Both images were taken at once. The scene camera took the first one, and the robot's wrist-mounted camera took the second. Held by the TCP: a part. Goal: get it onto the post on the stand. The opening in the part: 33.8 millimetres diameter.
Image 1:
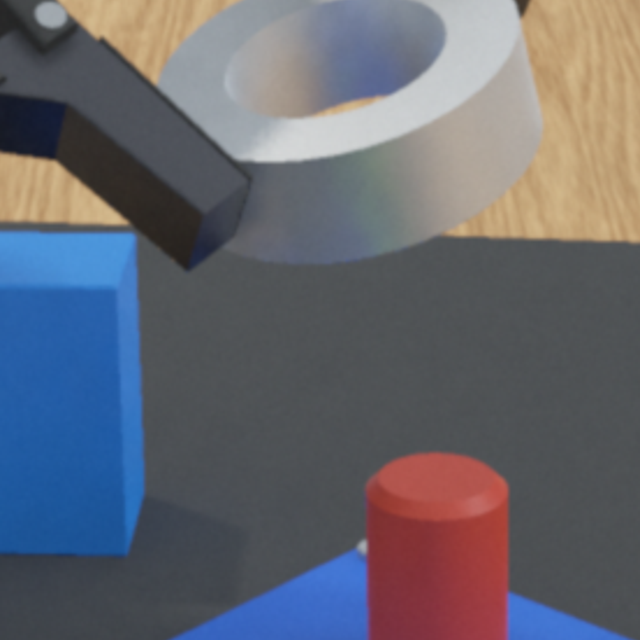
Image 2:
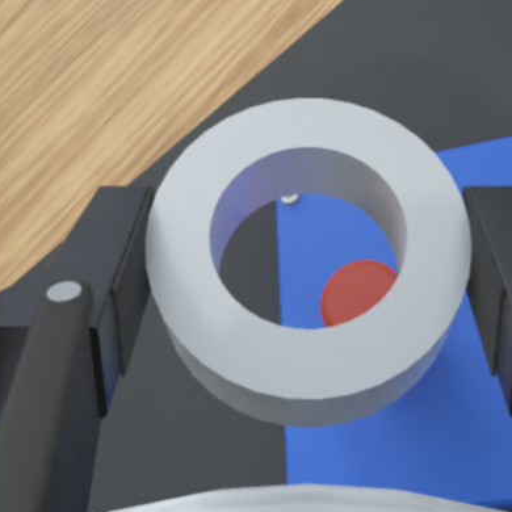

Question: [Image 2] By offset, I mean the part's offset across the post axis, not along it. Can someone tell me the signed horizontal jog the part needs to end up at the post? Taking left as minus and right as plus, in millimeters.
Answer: -3 mm
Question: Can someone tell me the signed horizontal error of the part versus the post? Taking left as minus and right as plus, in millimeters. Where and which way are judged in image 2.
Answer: +3 mm
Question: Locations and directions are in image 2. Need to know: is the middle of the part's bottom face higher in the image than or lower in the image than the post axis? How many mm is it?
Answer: Lower, 13 mm
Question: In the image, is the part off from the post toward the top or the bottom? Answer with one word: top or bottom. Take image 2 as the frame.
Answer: bottom
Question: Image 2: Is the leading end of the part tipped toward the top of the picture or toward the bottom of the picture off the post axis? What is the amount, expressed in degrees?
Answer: Down, 1°
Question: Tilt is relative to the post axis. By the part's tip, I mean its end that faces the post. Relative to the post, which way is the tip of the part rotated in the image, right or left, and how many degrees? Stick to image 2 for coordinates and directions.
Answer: Left, 18 degrees
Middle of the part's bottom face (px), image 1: (362, 157)
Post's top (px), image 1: (436, 477)
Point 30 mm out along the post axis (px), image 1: (435, 294)
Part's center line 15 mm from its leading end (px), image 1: (340, 73)
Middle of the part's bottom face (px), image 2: (308, 273)
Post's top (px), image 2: (360, 299)
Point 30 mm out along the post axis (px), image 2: (324, 252)
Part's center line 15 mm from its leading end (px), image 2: (308, 239)
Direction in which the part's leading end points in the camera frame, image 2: [0.00, 0.57, 0.82]
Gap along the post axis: 49 mm
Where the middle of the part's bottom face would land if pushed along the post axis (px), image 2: (373, 350)
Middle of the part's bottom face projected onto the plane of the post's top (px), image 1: (366, 458)
